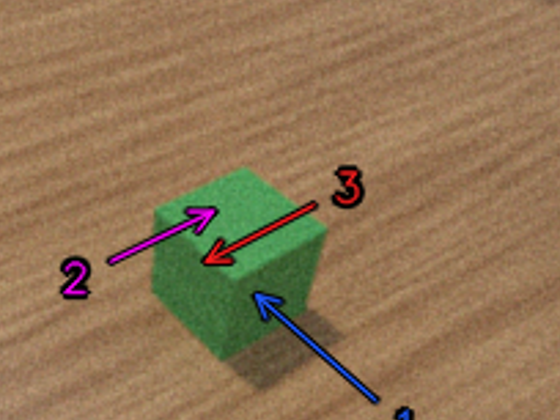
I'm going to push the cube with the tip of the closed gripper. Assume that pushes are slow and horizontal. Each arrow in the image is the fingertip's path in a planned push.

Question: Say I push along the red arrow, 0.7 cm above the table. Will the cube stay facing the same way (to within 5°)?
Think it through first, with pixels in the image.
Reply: The push goes from (313, 205) to (206, 261).
In the image, it goes mostly left.
The center of mass is at (233, 262). Projected to the push's height, it's at (229, 286).
The push's line passes above the center of mass.
Pushing left, above the center of mass, turns it counterclockwise.
Answer: No
